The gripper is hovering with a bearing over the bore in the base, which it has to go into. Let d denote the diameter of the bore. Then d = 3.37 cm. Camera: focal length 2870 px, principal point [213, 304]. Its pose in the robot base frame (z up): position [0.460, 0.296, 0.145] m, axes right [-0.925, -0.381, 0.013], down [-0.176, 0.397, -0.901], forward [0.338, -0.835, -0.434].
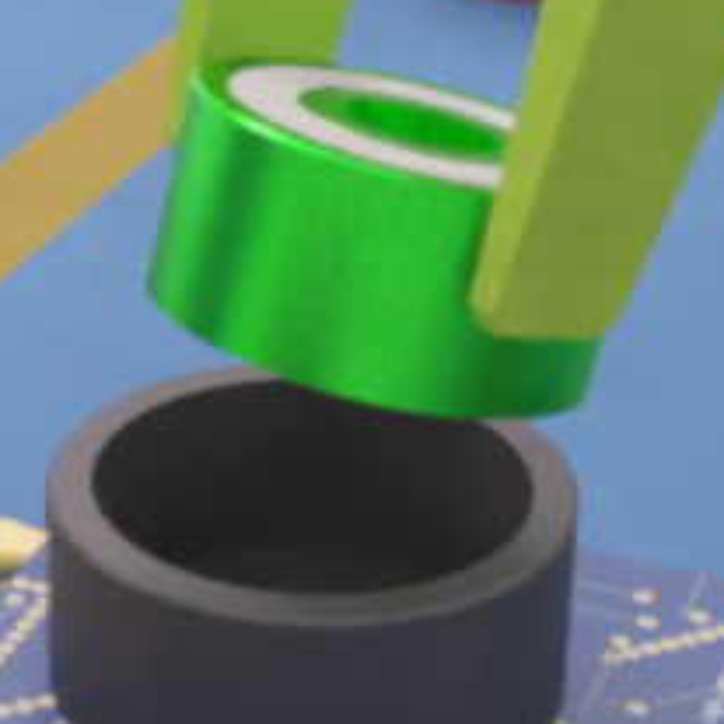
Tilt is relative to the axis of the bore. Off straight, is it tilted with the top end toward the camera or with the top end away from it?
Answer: Top away
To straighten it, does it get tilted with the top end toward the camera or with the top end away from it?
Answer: Top toward
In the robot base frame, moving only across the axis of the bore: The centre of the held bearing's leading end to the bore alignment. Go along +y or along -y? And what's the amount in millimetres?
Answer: 1 mm -y
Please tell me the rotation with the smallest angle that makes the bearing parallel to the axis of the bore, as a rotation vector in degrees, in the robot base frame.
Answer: [-13, 8, 0]
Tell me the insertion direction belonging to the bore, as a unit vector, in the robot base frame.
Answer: [0.00, 0.00, -1.00]
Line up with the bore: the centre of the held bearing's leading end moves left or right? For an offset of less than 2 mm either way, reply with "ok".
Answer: left
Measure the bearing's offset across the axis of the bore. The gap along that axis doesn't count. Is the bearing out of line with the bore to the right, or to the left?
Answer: right
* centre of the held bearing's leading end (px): [367, 331]
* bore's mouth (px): [312, 479]
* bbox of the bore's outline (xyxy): [90, 377, 533, 595]
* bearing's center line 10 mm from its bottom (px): [400, 202]
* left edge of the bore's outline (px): [91, 470]
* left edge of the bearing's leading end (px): [145, 278]
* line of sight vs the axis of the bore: 60.8°
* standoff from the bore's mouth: 14 mm
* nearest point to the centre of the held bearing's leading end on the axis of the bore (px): [317, 317]
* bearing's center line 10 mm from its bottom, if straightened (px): [372, 205]
